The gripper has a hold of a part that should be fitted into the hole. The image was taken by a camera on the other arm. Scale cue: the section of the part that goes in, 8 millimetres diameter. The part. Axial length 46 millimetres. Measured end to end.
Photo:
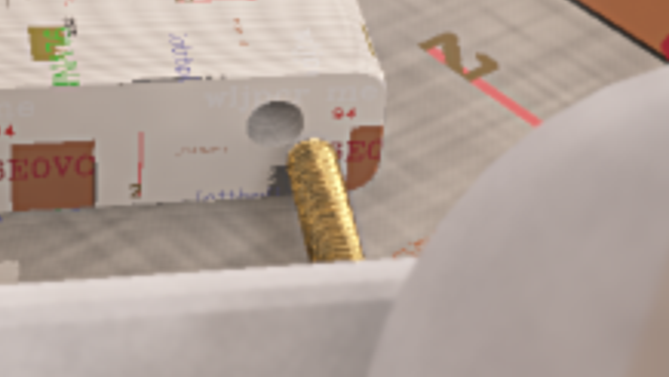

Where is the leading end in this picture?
(311, 158)
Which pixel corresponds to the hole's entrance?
(275, 124)
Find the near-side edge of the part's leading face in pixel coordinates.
(305, 139)
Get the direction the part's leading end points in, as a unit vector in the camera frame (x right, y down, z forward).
[-0.20, -0.59, 0.79]
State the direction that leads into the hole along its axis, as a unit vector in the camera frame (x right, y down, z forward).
[-0.23, -0.59, 0.77]
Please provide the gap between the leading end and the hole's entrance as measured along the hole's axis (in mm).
4.1 mm
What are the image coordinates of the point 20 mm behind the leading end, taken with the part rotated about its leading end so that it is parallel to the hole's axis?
(336, 243)
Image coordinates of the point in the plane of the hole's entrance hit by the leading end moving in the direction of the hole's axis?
(306, 141)
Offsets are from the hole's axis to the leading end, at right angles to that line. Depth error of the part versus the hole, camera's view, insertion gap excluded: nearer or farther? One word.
farther
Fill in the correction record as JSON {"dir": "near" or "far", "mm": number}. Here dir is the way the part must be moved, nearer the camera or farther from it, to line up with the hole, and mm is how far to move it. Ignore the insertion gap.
{"dir": "near", "mm": 5.0}
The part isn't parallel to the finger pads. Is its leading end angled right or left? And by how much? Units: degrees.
Right, 2 degrees
